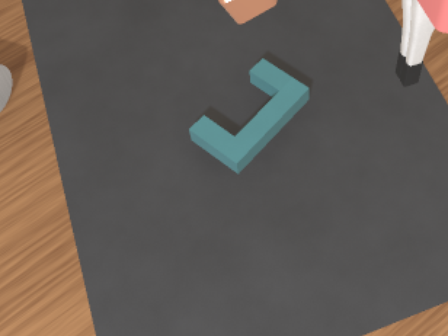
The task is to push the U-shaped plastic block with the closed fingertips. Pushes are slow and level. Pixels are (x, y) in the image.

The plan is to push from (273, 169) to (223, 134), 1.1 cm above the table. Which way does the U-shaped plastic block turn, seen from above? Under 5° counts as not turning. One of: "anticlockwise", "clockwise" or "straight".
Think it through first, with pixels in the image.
In the image, it goes mostly left.
The center of mass is at (256, 117).
The push's line passes below the center of mass.
Pushing left, below the center of mass, turns it clockwise.
Answer: clockwise
